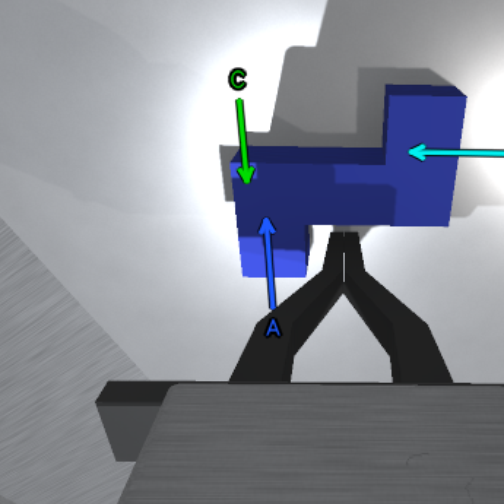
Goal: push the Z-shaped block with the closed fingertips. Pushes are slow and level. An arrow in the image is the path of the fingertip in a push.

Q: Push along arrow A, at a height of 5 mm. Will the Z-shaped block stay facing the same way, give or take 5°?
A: No.

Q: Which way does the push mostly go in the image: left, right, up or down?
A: up

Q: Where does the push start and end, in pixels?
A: From (272, 307) to (266, 220)
